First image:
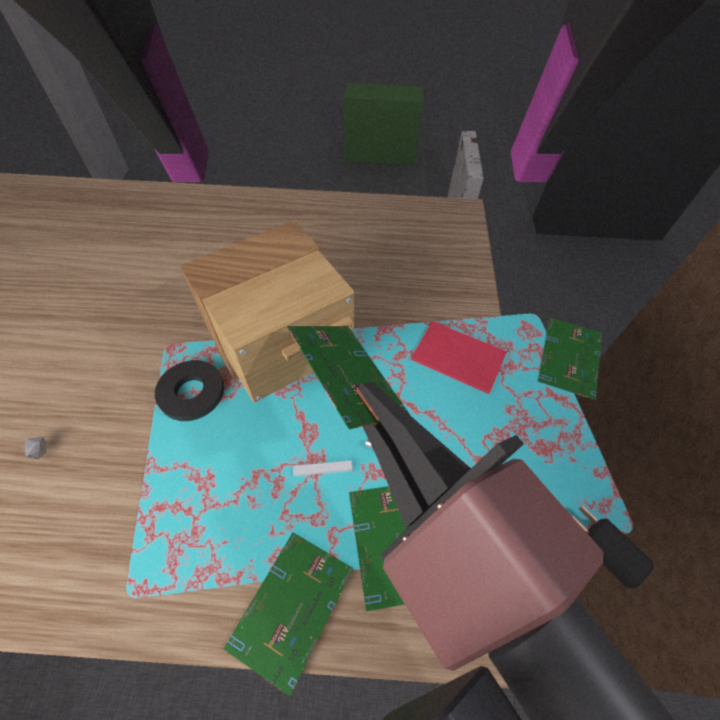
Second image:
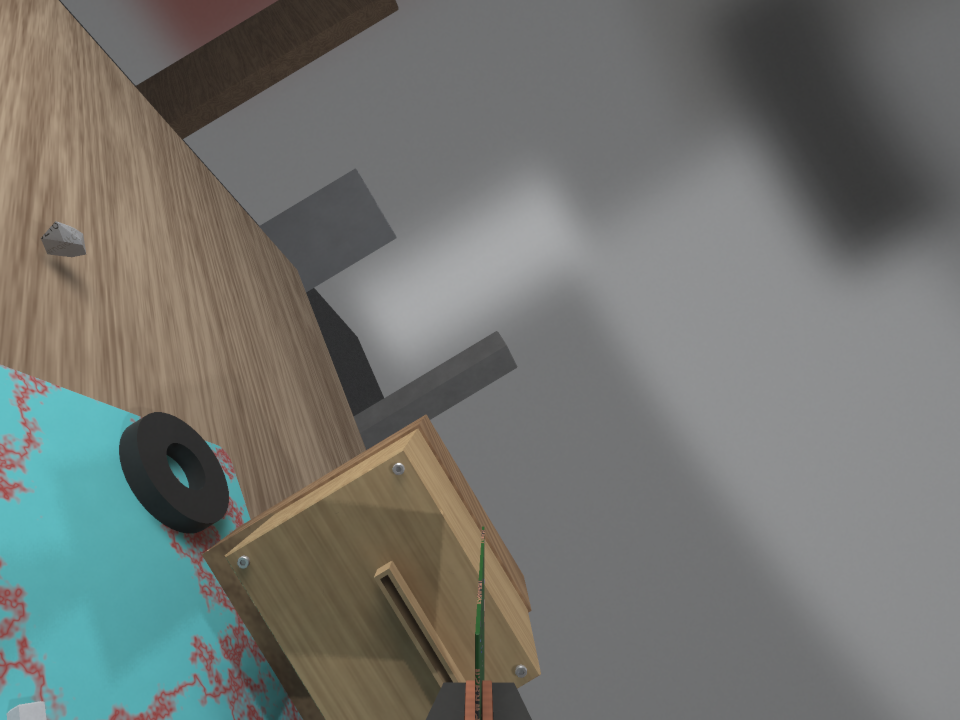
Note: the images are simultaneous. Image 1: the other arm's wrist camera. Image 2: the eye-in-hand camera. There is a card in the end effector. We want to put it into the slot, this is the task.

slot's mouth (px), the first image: (321, 341)
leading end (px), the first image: (318, 326)
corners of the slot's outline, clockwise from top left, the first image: (288, 356), (352, 324), (352, 327), (289, 359)
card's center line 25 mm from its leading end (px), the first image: (335, 351)
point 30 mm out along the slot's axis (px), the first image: (342, 369)
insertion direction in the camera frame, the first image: [-0.55, -0.70, 0.45]
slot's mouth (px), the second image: (424, 644)
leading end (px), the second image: (483, 605)
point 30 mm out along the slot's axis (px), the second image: (416, 695)
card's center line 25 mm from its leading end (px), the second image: (482, 636)
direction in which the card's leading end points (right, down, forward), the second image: [0.02, 0.04, 1.00]
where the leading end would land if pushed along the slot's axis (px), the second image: (483, 599)
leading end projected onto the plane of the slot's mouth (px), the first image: (315, 322)
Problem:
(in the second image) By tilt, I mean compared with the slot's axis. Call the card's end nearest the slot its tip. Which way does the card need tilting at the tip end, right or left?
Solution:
Left
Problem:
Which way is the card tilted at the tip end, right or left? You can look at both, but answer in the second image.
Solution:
Right
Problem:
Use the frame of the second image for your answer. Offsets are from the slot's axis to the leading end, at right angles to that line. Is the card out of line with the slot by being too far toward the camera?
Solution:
Yes
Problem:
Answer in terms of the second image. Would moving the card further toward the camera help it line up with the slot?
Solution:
No
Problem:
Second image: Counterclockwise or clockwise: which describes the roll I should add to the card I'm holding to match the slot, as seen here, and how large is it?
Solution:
Counterclockwise, 31°.
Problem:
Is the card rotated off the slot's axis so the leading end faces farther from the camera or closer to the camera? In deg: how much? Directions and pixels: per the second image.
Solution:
3 degrees farther
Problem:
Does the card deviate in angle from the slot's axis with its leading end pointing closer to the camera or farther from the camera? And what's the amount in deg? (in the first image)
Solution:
1 degree farther
